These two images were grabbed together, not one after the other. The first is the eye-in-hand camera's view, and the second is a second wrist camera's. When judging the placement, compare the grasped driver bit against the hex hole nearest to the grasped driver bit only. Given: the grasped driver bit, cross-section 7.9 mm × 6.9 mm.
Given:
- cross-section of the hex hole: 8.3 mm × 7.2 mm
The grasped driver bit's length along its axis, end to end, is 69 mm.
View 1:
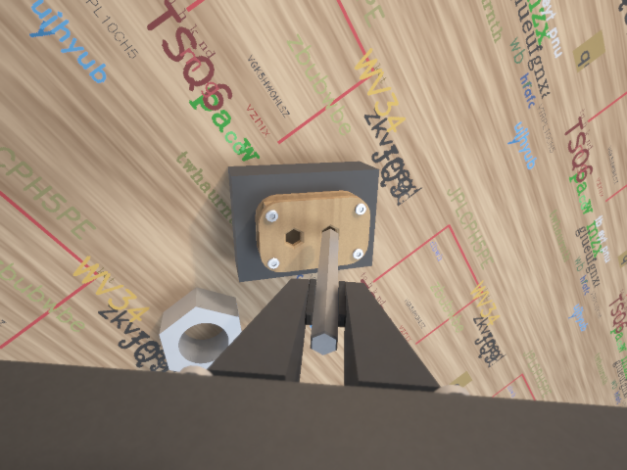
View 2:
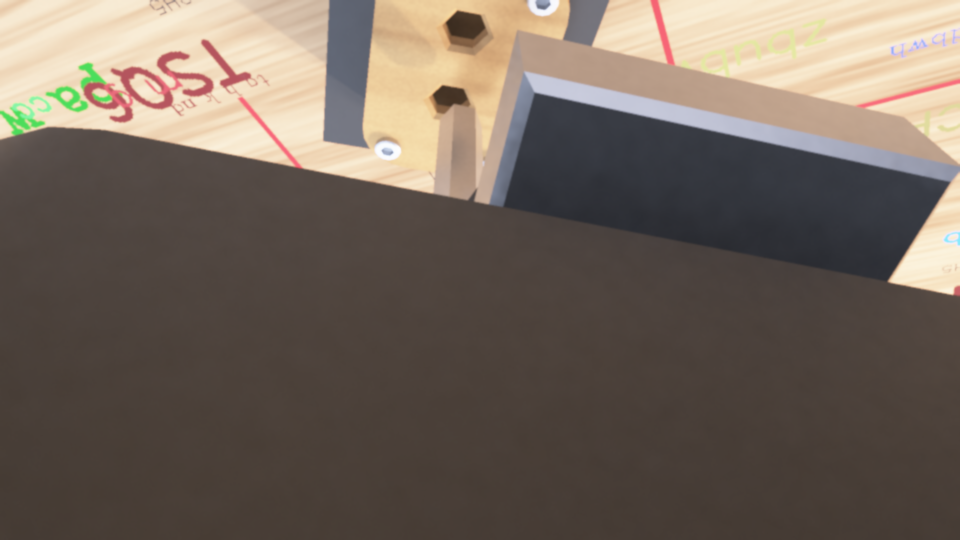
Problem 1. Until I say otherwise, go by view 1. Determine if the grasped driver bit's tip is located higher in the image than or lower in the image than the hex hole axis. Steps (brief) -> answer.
Tip at (329, 236), hex hole at (329, 235)
Gap along the axis ≈ 7.3 mm
Pushed straight in, it lands at (324, 231)
Its miss has a component of 4.4 px up in the image
Scale that way ≈ 2.07 px/mm
Offset = 4.4 / 2.07 = 2.1 mm
So: higher
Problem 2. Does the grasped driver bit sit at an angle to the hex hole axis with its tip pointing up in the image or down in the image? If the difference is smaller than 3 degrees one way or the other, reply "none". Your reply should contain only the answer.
none
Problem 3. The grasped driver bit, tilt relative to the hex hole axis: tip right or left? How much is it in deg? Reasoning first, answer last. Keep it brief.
Tip at (329, 236)
50 mm back along its center line: (326, 301)
If it were straight, that would be at (381, 294)
The difference has a component of 52.2 px left
At about 3.11 px/mm, that's 52.2 / 3.11 = 16.8 mm
Its back end leans asin(16.8 / 50) = 20° that way, so its tip points right
So: 20 degrees right
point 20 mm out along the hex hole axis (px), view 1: (345, 252)
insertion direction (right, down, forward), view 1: [-0.27, -0.35, 0.90]
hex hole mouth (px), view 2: (449, 104)
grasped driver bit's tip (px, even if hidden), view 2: (461, 122)
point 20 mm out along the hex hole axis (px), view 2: (443, 180)
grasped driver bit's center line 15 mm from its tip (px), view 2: (459, 158)
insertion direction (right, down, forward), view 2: [0.03, -0.81, 0.59]
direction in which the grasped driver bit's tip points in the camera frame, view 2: [-0.01, -0.56, 0.83]
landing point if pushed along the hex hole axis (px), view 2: (462, 96)
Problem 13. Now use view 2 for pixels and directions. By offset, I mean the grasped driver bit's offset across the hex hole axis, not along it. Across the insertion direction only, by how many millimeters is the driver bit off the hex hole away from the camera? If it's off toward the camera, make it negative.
-2.2 mm
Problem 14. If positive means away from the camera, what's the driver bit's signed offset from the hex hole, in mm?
-2.2 mm
